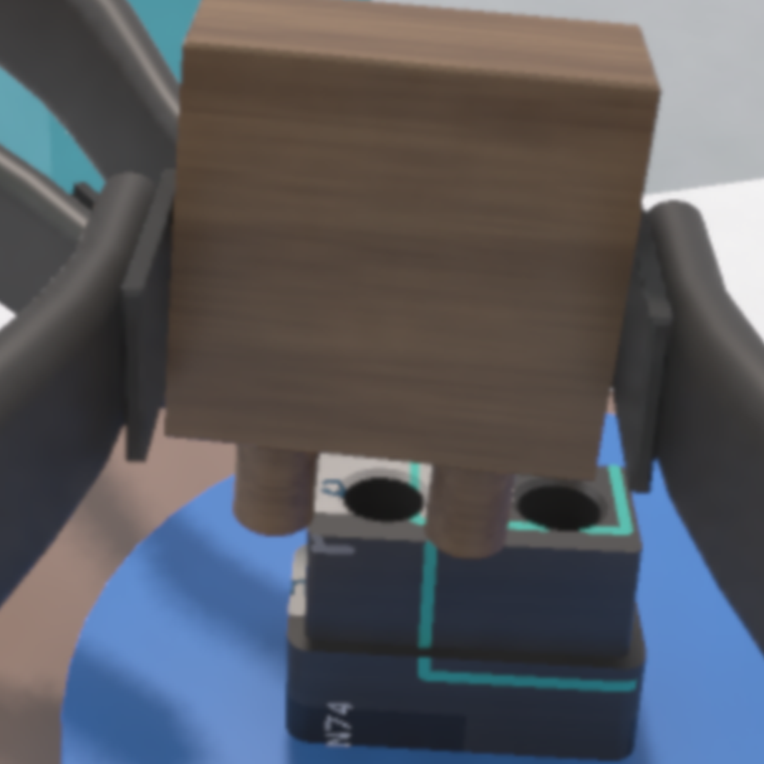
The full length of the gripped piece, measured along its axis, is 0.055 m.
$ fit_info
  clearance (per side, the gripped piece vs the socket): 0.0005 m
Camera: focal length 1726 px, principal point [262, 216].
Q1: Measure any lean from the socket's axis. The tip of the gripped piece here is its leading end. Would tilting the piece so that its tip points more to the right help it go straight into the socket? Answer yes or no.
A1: yes

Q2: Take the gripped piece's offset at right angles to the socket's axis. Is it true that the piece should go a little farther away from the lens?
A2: Yes

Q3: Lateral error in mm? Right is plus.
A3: -11.1 mm
